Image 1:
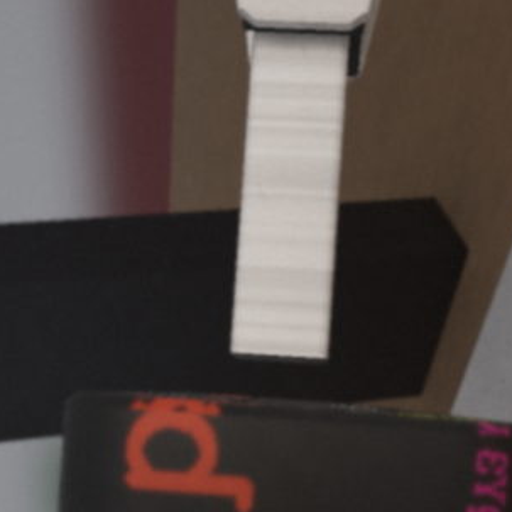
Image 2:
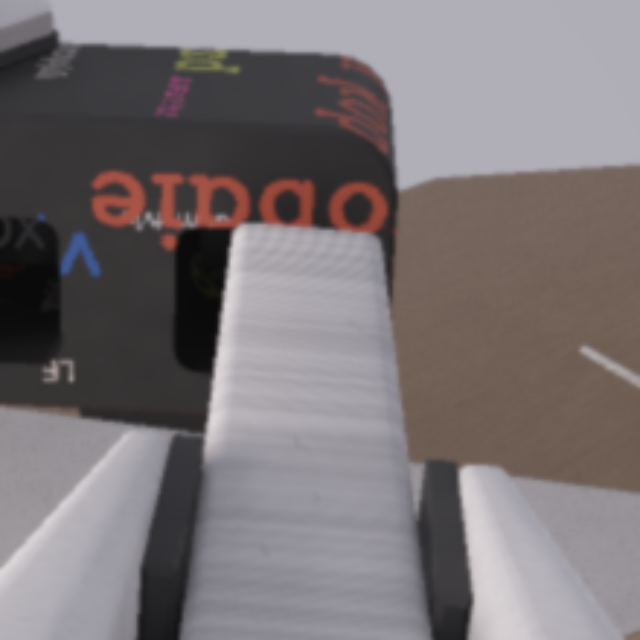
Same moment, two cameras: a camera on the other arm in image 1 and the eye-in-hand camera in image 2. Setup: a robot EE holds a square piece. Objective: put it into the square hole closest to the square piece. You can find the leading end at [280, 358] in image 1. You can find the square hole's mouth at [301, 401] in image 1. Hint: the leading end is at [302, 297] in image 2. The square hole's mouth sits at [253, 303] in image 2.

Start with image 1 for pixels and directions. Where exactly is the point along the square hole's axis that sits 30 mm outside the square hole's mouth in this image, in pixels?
[316, 187]
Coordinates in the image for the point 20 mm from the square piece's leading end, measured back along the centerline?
[289, 222]
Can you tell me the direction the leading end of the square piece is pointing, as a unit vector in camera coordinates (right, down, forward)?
[-0.07, 1.00, -0.03]
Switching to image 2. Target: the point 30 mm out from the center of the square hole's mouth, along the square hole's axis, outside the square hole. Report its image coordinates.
[228, 447]
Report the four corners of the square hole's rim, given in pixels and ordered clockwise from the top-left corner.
[174, 224], [336, 232], [329, 379], [173, 371]
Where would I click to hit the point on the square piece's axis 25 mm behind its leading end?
[300, 417]
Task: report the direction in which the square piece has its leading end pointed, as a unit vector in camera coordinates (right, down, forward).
[0.03, -0.37, 0.93]
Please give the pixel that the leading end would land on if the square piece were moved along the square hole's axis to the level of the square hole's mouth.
[304, 273]
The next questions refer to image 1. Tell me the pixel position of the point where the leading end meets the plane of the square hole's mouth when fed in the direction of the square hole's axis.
[277, 399]
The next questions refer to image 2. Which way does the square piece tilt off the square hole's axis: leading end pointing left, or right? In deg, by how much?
Left, 2°
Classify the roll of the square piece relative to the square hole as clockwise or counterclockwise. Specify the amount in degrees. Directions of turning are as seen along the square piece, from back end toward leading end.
Clockwise, 3°
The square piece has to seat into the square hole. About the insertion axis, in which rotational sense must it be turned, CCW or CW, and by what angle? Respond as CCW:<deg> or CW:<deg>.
CCW:3
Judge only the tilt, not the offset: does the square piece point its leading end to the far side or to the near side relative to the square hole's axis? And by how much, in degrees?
0°
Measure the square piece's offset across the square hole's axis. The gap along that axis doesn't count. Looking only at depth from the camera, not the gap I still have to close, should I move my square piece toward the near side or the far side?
Toward the far side.
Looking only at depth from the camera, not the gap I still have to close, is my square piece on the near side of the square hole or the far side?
It's on the near side.
